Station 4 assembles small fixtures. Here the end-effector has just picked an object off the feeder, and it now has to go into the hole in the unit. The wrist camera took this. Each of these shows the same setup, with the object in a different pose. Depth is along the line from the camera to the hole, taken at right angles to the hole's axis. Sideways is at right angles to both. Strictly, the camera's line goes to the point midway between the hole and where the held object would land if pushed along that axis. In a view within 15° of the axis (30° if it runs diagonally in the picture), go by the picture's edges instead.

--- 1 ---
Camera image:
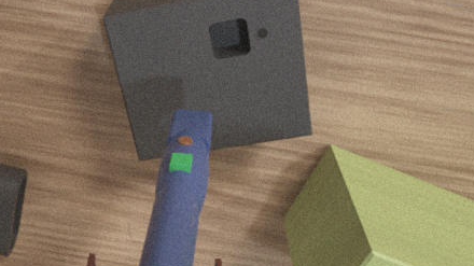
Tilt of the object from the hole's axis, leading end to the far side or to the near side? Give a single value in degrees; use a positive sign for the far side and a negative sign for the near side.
-5
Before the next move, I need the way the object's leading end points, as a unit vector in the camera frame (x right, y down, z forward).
[0.19, -0.56, 0.81]

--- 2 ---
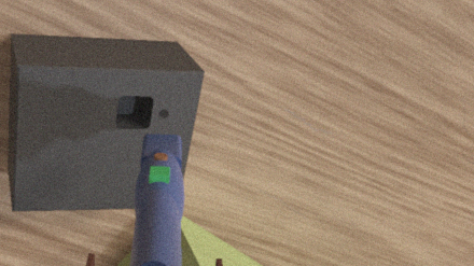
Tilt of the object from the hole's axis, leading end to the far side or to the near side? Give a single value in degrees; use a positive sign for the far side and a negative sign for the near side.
11
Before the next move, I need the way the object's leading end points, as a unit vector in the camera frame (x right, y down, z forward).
[0.09, -0.46, 0.89]

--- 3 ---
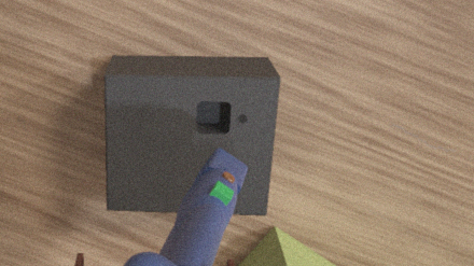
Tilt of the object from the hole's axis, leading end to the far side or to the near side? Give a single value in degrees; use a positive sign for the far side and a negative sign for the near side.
3
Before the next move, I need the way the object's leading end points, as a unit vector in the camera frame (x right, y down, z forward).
[0.32, -0.37, 0.87]

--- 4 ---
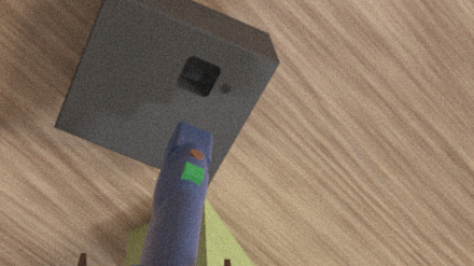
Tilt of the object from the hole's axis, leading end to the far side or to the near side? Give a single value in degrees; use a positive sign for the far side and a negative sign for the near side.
1
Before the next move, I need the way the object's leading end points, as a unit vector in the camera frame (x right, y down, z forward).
[0.19, -0.50, 0.85]

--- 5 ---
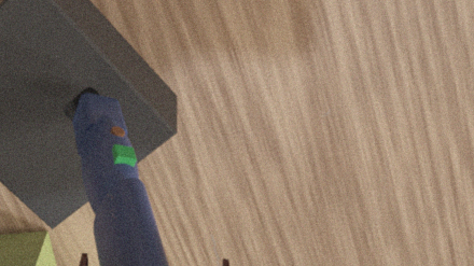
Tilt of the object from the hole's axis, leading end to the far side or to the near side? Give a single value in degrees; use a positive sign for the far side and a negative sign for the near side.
-7
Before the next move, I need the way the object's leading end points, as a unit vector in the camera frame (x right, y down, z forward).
[-0.17, -0.62, 0.76]

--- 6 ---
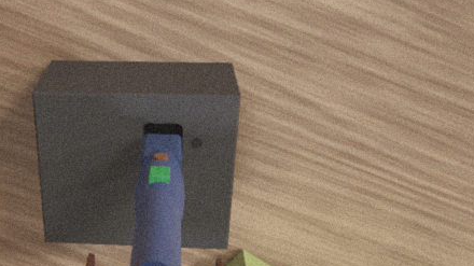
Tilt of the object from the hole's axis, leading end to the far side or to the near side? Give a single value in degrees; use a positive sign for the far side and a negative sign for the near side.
0
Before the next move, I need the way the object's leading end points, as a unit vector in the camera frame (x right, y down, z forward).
[0.09, -0.46, 0.89]

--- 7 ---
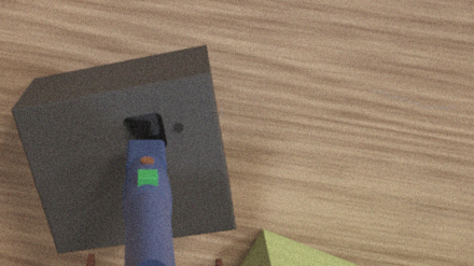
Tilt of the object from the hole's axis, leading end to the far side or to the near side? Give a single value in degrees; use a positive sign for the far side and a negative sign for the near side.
1
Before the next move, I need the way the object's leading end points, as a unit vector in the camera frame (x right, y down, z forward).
[0.02, -0.43, 0.90]

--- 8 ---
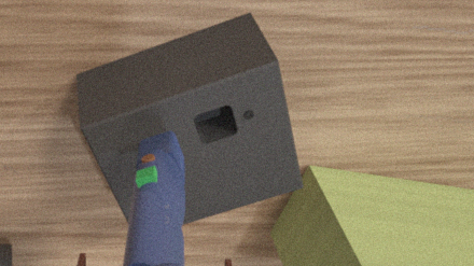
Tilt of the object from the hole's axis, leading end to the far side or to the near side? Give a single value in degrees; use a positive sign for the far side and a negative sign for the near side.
15
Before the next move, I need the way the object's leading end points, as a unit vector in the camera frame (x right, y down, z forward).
[0.09, -0.46, 0.89]
